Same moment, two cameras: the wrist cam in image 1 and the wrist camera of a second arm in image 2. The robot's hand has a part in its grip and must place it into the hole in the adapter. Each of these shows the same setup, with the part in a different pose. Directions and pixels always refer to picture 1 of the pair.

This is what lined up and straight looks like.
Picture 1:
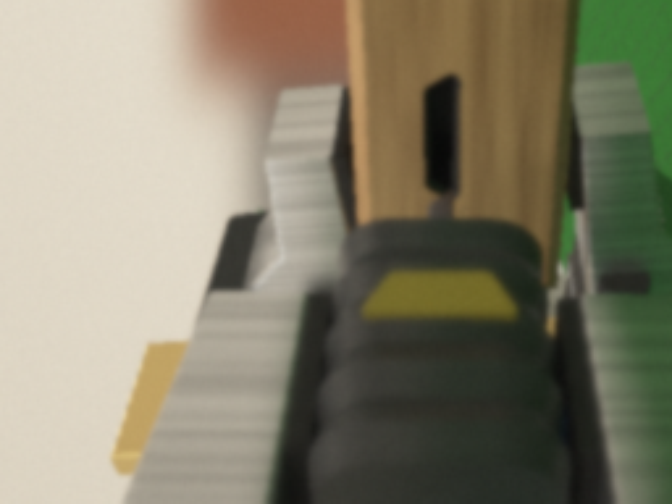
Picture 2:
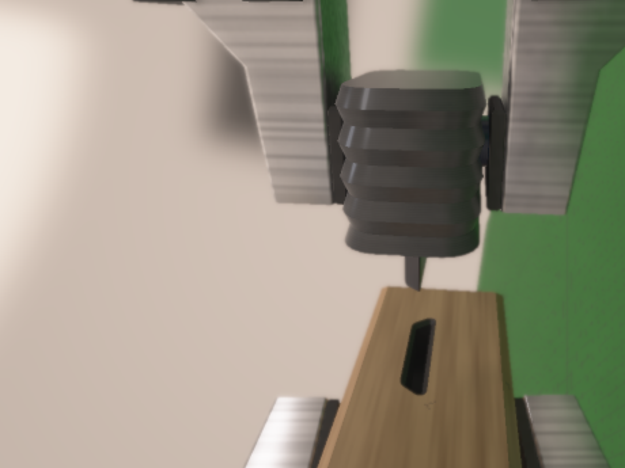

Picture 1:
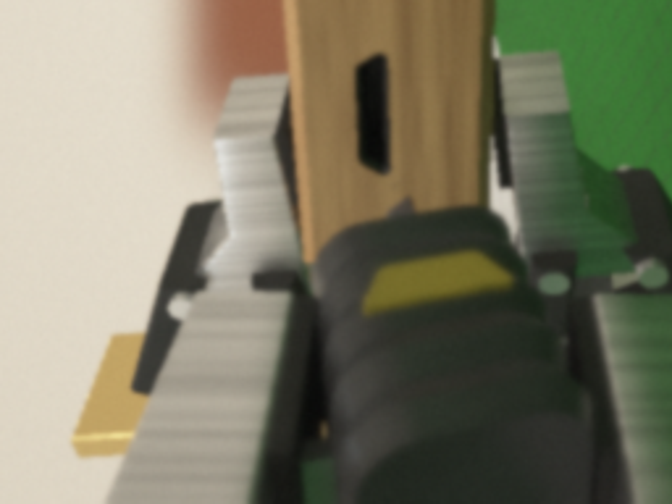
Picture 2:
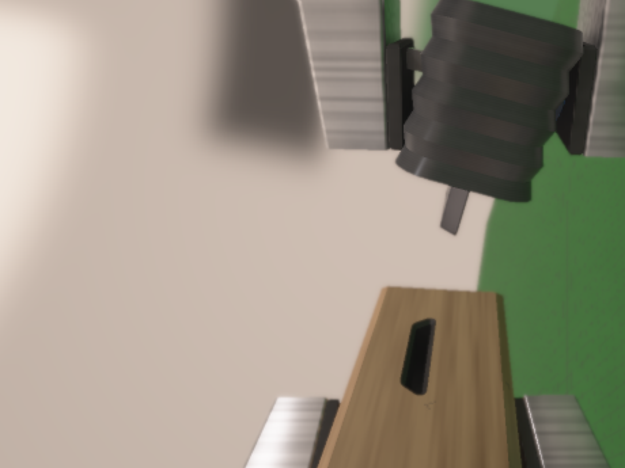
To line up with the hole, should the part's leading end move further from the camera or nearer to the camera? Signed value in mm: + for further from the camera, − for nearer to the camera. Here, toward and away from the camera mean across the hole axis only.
1

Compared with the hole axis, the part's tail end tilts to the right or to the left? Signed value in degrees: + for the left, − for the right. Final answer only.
-14

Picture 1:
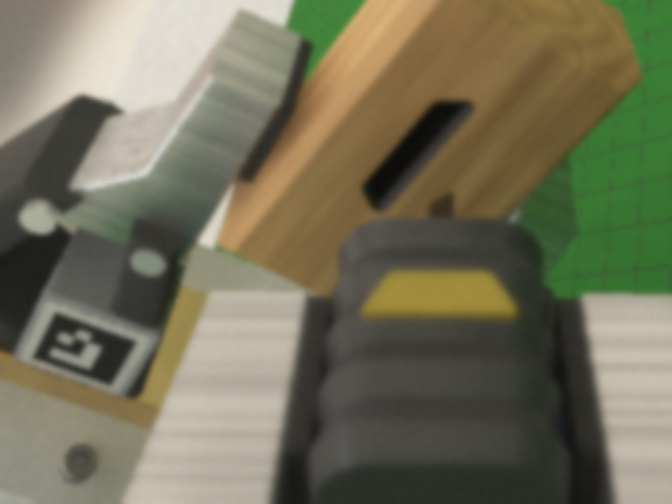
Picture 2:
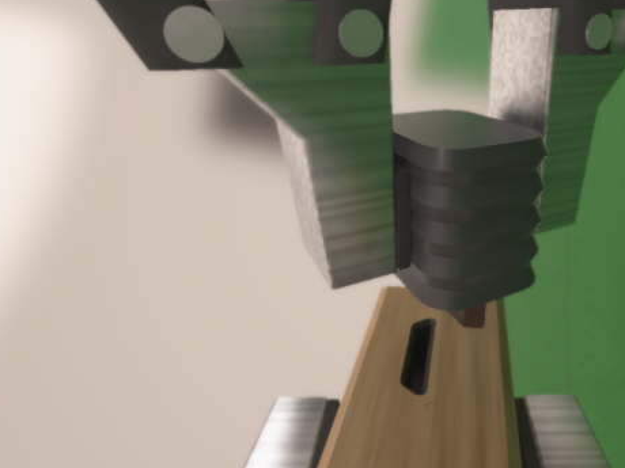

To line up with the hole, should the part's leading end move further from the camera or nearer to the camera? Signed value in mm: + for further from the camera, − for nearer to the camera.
-3

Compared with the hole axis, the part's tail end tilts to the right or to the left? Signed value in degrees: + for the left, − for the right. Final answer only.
0

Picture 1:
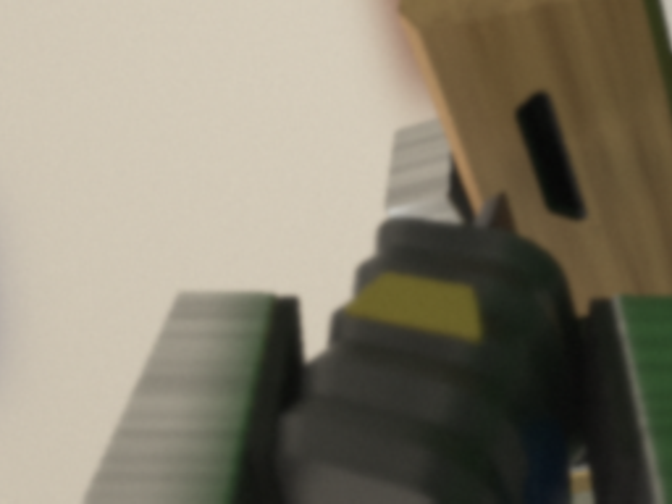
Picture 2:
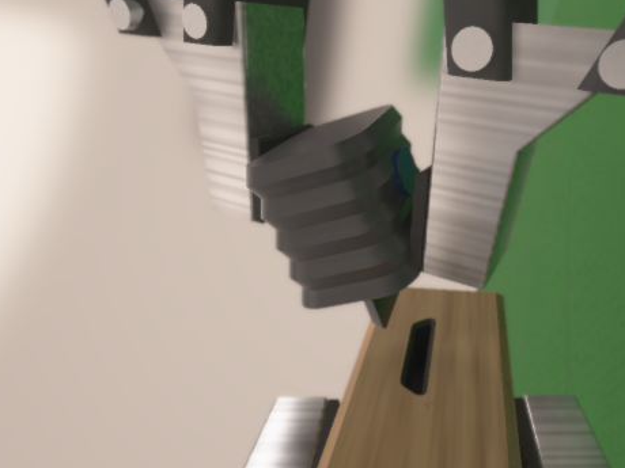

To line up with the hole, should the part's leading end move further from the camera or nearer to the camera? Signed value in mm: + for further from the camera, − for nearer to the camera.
-2

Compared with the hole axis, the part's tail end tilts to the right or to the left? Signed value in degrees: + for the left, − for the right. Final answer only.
17

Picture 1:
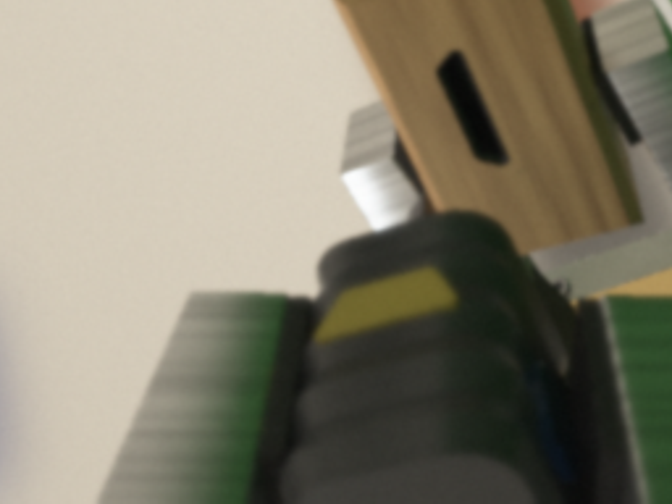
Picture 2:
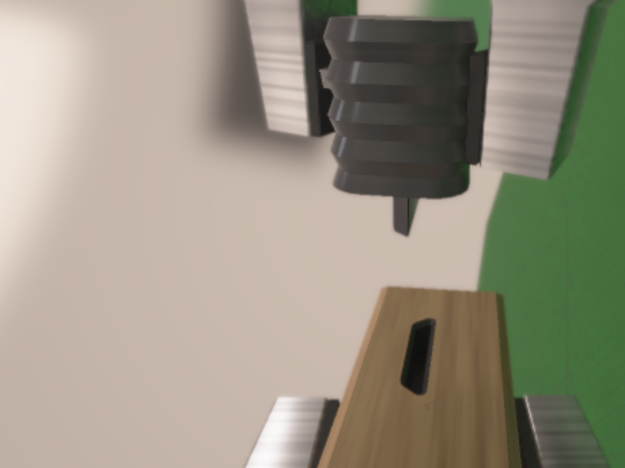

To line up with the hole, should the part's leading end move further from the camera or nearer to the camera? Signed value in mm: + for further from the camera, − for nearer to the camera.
1

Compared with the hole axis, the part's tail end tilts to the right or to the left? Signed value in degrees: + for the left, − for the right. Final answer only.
-2

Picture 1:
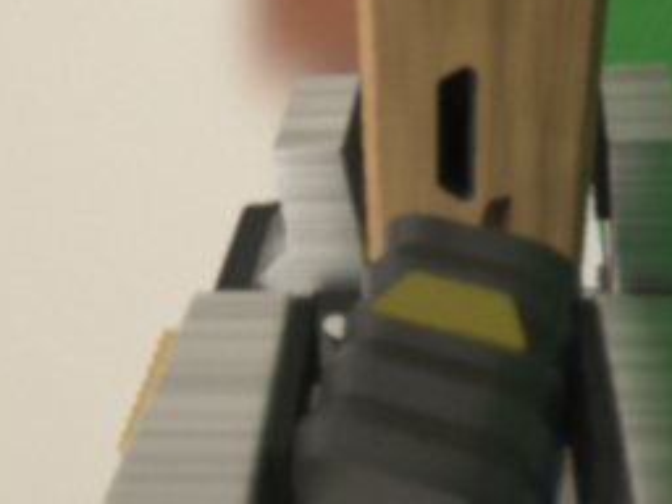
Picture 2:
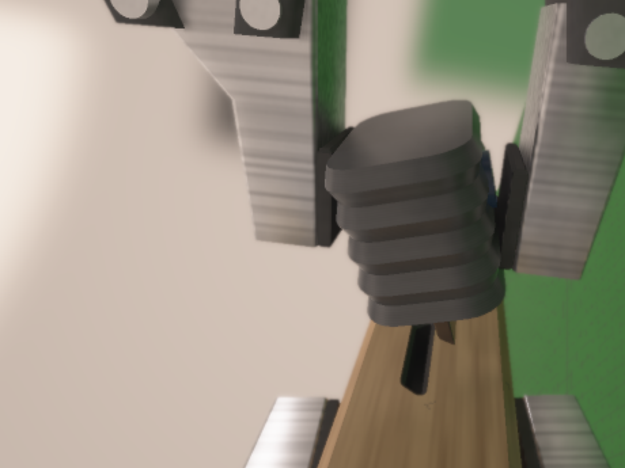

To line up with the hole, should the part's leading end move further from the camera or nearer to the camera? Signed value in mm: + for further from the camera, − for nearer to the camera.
-4

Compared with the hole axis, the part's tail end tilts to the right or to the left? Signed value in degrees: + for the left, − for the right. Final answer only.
12
